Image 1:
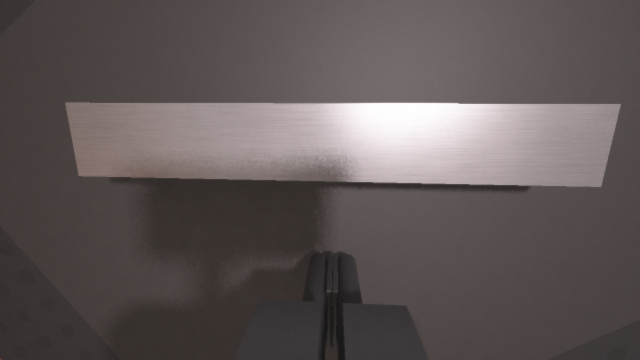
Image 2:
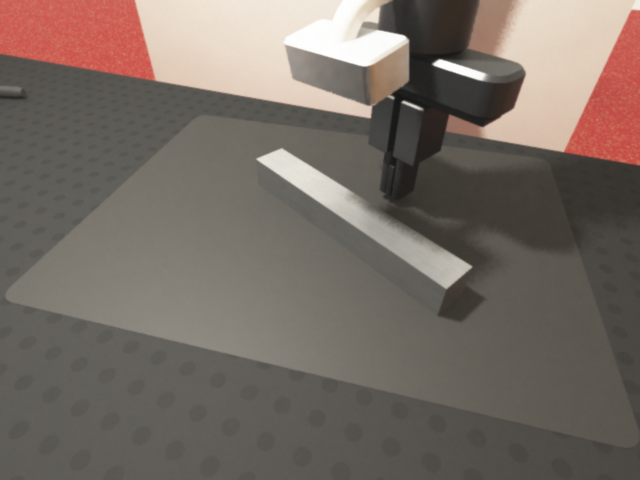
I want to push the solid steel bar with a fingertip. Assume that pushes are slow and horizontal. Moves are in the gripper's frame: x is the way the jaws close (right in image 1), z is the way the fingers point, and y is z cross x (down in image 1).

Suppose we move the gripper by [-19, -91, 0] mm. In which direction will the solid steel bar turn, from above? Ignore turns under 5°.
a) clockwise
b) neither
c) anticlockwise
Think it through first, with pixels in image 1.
The push goes from [332, 275] to [287, 69].
In image 1, it goes mostly up.
The center of mass is at [325, 142].
The push's line passes left of the center of mass.
Pushing up, left of the center of mass, turns it clockwise.
Answer: a

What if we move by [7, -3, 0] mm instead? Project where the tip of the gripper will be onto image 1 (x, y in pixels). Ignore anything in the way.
[347, 269]

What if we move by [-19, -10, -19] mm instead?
[282, 277]

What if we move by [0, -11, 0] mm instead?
[332, 254]

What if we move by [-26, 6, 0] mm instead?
[277, 284]
